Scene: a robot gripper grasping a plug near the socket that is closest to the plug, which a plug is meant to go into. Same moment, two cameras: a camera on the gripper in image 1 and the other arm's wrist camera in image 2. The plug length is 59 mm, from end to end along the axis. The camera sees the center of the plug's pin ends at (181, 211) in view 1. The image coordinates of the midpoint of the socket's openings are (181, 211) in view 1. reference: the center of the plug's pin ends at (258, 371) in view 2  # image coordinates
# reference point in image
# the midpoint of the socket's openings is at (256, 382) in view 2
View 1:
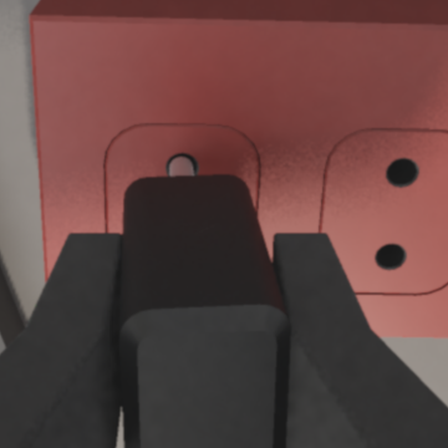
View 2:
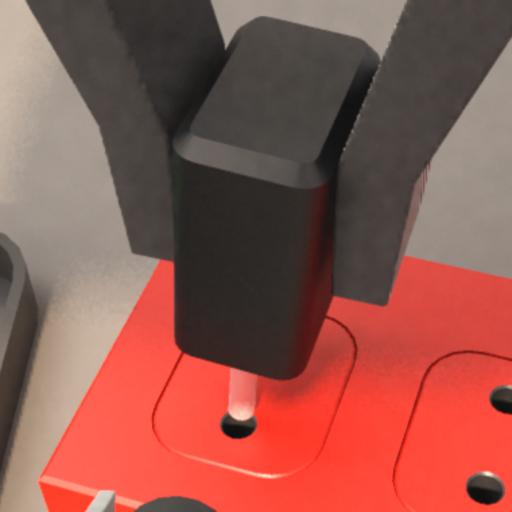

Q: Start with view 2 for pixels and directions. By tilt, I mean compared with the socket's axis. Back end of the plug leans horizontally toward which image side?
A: Right

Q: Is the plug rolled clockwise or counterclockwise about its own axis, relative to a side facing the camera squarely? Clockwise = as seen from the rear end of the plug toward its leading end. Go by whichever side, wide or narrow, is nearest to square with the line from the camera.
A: clockwise

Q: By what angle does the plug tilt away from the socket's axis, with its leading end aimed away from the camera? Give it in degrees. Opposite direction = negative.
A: -1

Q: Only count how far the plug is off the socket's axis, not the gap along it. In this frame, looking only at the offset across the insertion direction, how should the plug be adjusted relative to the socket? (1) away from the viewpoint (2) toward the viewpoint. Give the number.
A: 2

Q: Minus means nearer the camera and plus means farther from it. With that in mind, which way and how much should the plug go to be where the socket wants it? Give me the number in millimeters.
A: -1.0 mm

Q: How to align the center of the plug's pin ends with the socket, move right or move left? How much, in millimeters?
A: 0.4 mm left

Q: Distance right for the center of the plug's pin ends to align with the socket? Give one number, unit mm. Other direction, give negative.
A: -0.4
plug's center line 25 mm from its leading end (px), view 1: (189, 282)
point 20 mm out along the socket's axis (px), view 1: (179, 269)
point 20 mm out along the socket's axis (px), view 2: (253, 304)
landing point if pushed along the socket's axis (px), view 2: (258, 377)
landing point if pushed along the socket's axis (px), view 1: (181, 206)

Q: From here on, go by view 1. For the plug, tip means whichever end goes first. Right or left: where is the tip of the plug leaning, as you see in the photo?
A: left
